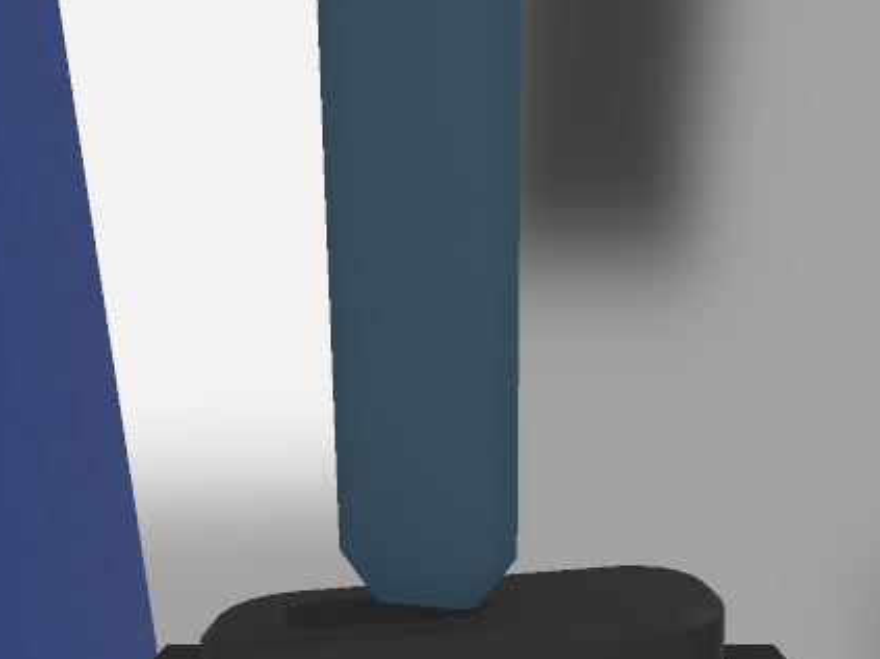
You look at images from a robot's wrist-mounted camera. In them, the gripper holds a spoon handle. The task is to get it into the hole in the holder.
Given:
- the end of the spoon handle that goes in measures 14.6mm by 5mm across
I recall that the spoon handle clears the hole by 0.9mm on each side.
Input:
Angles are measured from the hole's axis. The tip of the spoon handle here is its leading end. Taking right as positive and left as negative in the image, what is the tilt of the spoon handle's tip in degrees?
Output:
-3°

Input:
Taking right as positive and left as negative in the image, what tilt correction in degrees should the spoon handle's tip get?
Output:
3°

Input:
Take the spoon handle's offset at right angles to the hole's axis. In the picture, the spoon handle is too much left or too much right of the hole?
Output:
Too much right

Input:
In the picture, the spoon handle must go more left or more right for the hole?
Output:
More left

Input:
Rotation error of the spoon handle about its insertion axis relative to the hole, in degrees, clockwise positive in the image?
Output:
+23
